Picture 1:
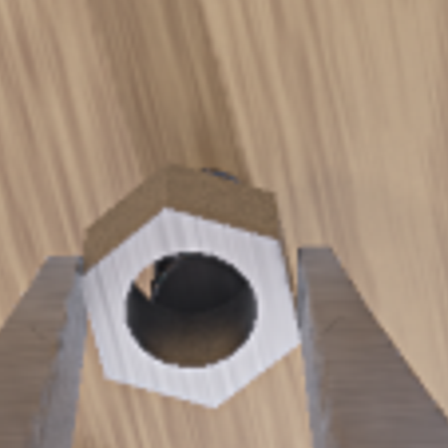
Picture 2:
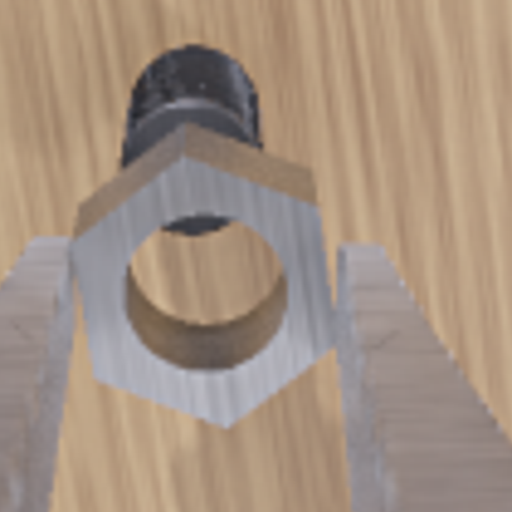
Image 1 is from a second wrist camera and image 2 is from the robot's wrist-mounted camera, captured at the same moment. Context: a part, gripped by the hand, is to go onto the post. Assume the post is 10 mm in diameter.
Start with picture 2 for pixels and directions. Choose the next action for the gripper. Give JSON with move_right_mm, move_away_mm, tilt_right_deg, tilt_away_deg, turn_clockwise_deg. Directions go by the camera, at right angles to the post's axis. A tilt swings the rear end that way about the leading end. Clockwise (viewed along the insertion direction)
{"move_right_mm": -1.2, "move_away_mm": -5.3, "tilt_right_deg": 0, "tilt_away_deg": 0, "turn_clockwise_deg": 0}
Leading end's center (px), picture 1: (191, 257)
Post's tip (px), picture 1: (207, 305)
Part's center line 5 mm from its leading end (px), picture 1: (191, 288)
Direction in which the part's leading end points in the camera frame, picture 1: [0.00, -0.39, 0.92]
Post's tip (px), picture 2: (191, 169)
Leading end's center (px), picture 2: (206, 250)
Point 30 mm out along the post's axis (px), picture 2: (183, 333)
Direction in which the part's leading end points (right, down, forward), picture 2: [0.00, -0.21, 0.98]
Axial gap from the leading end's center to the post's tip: 0.001 m
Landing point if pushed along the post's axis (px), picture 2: (206, 244)
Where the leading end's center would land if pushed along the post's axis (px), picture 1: (191, 250)
